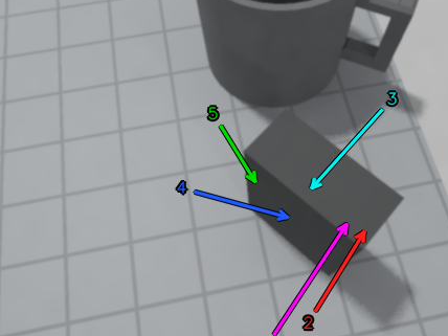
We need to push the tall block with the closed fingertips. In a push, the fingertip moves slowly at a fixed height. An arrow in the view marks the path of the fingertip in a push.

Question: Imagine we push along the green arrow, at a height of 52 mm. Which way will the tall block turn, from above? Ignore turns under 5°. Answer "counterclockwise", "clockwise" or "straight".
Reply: counterclockwise
